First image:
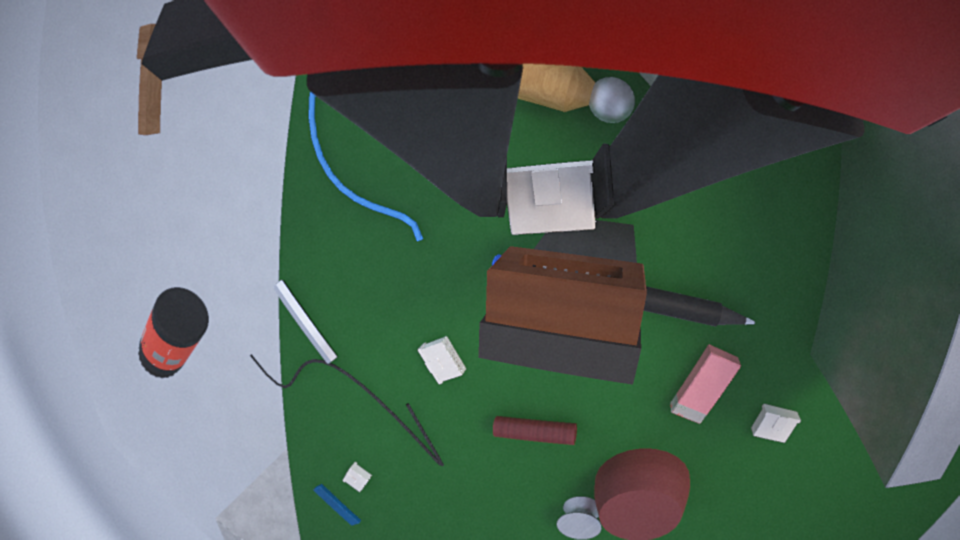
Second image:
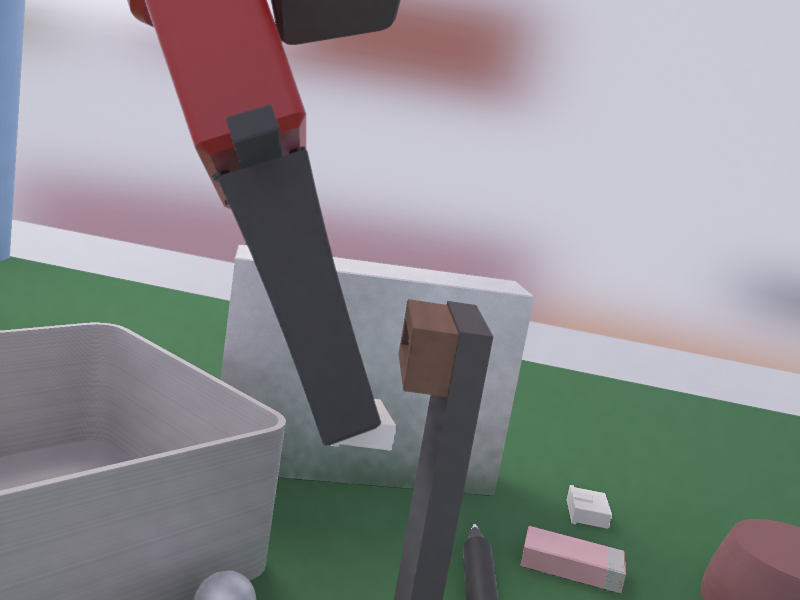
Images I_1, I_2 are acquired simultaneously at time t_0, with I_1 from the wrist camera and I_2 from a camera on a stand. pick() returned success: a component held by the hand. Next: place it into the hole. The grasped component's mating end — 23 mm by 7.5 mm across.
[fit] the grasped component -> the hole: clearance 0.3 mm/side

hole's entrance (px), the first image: (571, 265)
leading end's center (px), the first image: (553, 228)
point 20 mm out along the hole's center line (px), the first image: (579, 177)
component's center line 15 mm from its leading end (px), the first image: (547, 175)
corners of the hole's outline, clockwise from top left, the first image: (524, 254), (622, 267), (622, 279), (516, 264)
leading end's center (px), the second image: (386, 424)
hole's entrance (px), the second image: (405, 342)
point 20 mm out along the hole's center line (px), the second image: (337, 332)
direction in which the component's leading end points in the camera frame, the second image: [0.95, 0.17, 0.25]
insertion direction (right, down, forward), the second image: [0.99, 0.15, 0.07]
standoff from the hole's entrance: 2 mm
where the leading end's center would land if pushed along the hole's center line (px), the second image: (393, 425)
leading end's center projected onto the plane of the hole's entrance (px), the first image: (553, 236)
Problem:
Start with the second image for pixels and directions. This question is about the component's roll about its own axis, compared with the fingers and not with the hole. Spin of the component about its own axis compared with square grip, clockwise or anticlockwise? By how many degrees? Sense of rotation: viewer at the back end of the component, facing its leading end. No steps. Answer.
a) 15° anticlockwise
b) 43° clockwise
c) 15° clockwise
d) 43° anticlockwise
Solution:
c
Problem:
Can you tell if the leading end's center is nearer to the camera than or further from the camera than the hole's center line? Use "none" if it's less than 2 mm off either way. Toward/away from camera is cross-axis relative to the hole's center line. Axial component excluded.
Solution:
none
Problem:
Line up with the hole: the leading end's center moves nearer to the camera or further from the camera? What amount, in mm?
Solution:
0 mm
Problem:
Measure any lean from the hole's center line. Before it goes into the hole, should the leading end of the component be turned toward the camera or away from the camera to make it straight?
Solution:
toward
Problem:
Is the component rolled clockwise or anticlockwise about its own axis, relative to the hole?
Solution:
anticlockwise
